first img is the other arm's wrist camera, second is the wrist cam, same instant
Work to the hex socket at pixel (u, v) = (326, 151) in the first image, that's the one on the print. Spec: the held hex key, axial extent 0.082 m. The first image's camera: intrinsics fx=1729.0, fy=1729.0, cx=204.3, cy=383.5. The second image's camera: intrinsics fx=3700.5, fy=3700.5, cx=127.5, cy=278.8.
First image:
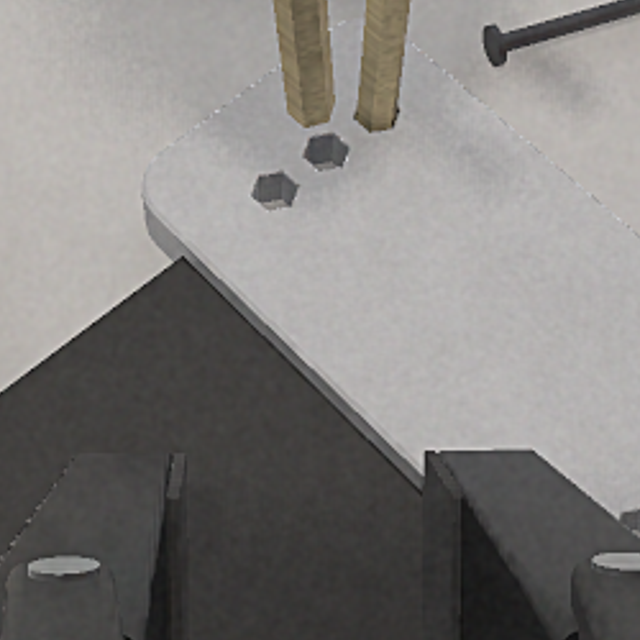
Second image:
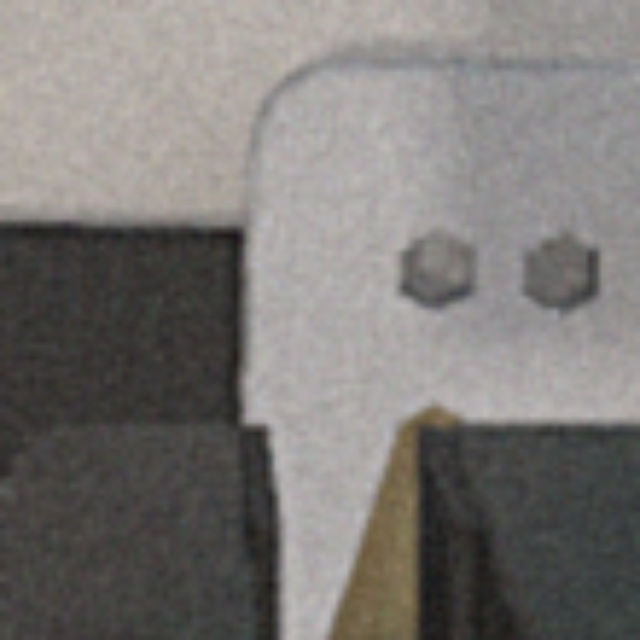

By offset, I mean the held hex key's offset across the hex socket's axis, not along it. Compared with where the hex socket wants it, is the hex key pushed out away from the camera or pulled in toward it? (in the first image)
Pulled in
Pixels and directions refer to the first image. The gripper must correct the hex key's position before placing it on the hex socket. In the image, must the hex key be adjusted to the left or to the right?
To the right
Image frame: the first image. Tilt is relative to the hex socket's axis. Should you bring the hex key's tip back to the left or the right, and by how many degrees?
The left, 5°
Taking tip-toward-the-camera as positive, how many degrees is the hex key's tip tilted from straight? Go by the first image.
-5 degrees
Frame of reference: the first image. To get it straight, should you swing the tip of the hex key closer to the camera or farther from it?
closer
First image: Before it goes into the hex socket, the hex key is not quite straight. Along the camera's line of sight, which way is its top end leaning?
Toward the camera
